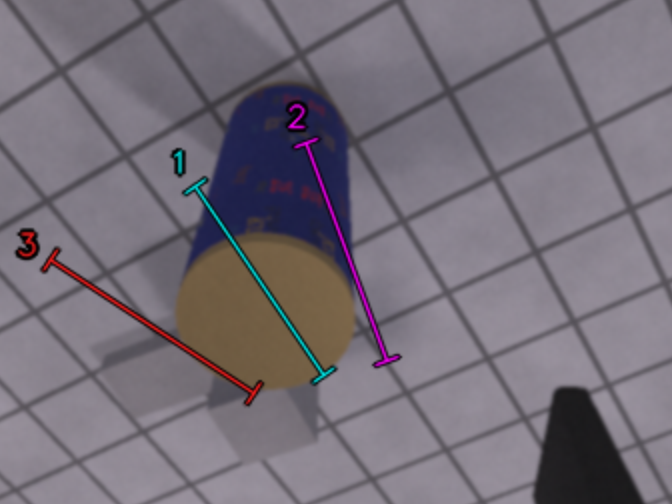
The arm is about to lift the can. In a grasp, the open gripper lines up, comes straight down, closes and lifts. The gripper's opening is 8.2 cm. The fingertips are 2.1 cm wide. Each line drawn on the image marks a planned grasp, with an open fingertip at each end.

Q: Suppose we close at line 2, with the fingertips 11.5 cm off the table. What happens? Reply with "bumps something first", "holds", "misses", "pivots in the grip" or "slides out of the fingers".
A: slides out of the fingers
